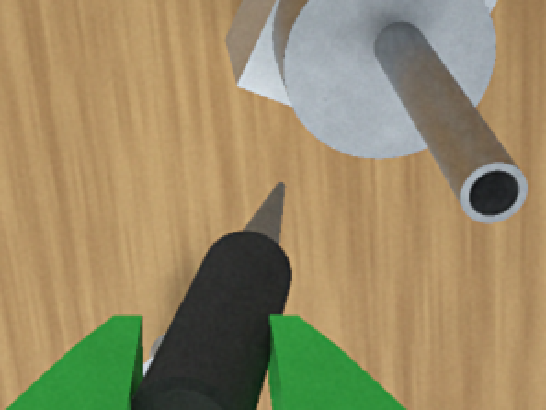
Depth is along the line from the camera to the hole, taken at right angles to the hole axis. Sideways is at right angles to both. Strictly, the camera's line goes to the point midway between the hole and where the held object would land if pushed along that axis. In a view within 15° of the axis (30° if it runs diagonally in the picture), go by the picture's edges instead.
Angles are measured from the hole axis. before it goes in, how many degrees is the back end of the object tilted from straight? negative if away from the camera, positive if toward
+15°

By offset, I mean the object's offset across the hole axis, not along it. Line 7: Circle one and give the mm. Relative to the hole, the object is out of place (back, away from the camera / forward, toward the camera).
Forward, toward the camera, 21.7 mm

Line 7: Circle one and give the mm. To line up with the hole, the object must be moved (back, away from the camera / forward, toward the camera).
Back, away from the camera, 21.7 mm

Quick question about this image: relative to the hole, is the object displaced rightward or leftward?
It's displaced leftward.

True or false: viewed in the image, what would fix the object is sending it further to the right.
True

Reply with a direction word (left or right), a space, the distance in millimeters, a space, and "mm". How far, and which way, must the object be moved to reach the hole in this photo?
right 35.1 mm

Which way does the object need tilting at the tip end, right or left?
Left

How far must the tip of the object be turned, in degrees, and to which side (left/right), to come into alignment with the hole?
8 degrees, left

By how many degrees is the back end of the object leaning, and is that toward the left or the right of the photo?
8°, toward the left.
